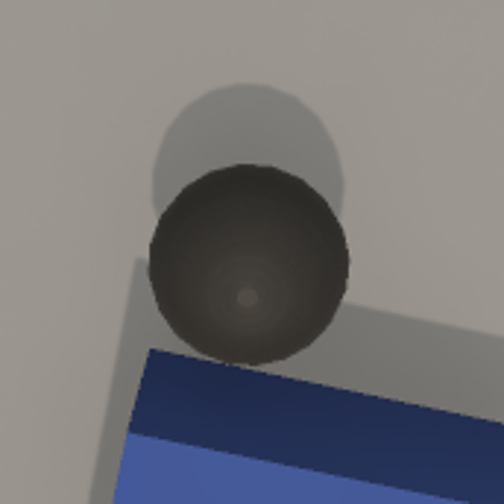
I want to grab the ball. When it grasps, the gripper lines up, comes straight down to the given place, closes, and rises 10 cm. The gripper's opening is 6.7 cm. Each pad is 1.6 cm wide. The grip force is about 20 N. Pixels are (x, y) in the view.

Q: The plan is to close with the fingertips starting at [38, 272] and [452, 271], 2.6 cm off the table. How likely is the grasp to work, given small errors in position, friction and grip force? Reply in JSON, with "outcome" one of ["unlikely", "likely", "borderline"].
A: {"outcome": "borderline"}
